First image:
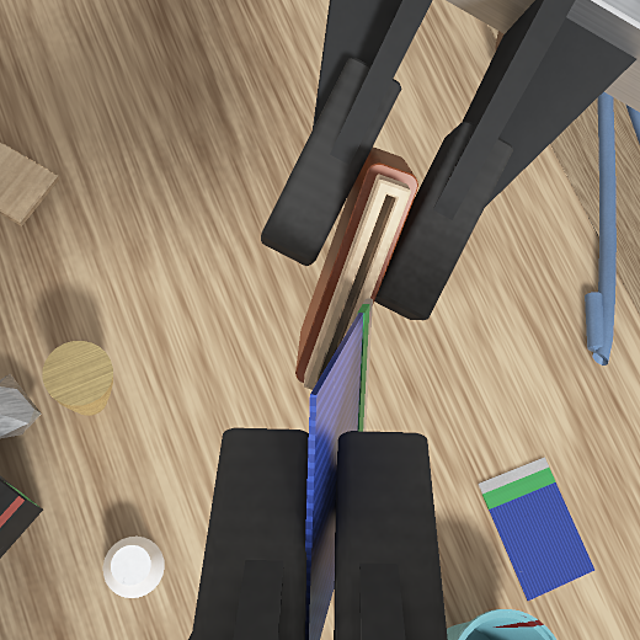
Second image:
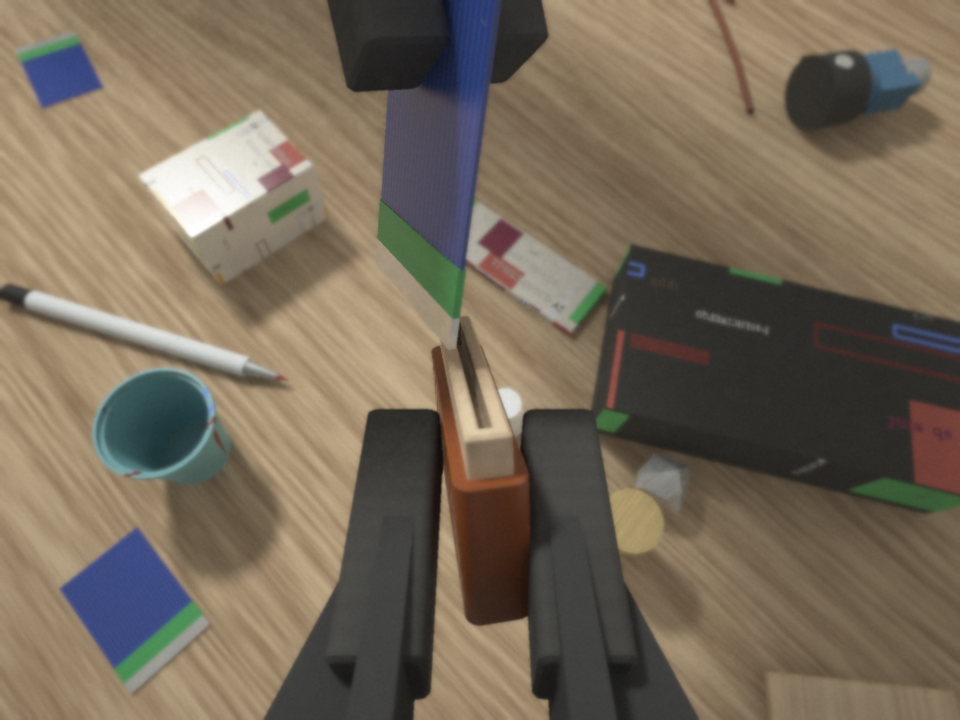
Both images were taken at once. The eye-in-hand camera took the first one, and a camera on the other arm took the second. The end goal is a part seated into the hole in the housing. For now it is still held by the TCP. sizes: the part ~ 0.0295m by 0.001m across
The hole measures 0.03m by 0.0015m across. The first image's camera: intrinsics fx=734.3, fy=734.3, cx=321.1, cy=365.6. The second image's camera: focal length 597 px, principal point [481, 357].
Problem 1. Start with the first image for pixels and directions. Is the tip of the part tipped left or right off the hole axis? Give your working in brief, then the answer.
Tip at [364, 397]
30 mm back along its center line: [333, 482]
If it were straight, that would be at [374, 515]
The difference has a component of 38.2 px left
At about 9.12 px/mm, that's 38.2 / 9.12 = 4.2 mm
Its rear end leans asin(4.2 / 30) = 8° that way, so its tip points right
So: Right
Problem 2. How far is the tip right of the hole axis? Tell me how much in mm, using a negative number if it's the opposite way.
0.2
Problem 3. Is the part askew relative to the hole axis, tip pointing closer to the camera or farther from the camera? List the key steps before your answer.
Tip at [364, 397]
30 mm back along its center line: [333, 482]
If it were straight, that would be at [374, 515]
The difference has a component of 32.4 px closer to the camera
At about 7.73 px/mm, that's 32.4 / 7.73 = 4.2 mm
Its rear end leans asin(4.2 / 30) = 8° that way, so its tip points farther from the camera
So: Farther
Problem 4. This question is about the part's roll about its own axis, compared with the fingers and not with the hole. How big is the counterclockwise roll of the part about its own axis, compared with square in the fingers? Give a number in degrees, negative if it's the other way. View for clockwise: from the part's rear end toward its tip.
-1
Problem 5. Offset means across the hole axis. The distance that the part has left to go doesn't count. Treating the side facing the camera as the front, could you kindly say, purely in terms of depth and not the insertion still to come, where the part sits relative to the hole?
Behind it
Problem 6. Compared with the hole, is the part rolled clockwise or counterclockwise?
Counterclockwise
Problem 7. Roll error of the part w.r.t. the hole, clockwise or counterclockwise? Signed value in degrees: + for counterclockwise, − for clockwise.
18
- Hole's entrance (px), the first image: [354, 294]
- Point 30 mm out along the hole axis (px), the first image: [361, 379]
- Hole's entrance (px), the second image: [467, 363]
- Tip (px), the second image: [410, 300]
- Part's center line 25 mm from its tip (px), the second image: [428, 106]
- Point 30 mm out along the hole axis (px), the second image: [449, 97]
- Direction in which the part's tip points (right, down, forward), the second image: [-0.14, 0.88, 0.46]
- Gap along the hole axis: 4.4 mm
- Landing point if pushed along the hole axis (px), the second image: [413, 329]
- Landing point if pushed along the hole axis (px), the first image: [363, 384]
